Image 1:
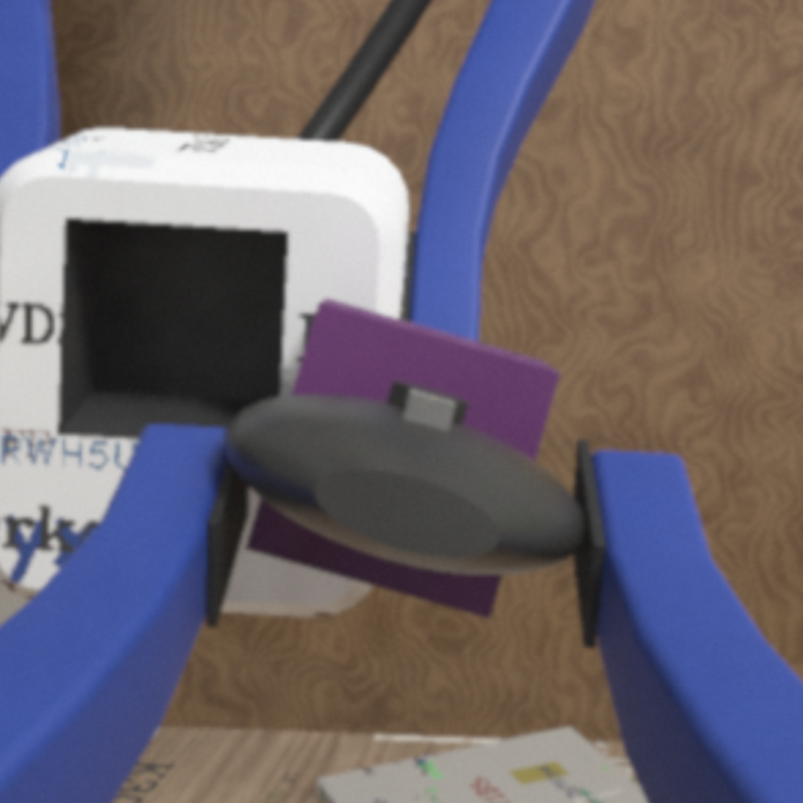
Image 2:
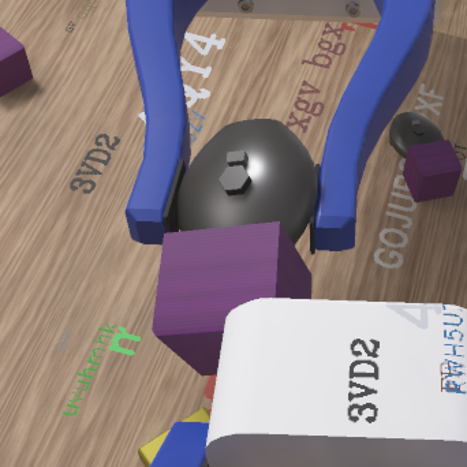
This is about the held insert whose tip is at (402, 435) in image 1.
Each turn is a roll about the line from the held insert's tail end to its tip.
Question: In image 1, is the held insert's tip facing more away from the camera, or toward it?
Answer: Away
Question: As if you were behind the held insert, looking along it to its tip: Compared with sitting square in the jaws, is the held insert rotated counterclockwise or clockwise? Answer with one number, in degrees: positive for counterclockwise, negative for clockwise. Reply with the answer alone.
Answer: -13
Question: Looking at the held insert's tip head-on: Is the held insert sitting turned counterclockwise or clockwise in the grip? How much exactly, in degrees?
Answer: Counterclockwise, 13 degrees
